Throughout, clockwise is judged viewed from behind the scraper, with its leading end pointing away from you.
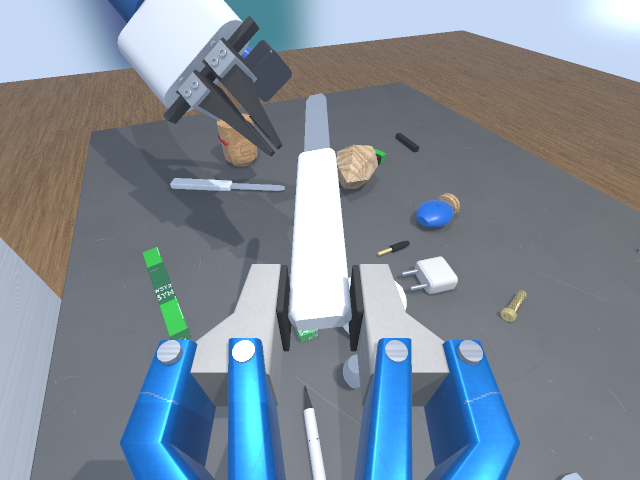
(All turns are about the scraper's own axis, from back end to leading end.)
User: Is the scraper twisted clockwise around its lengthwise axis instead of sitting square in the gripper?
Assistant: no
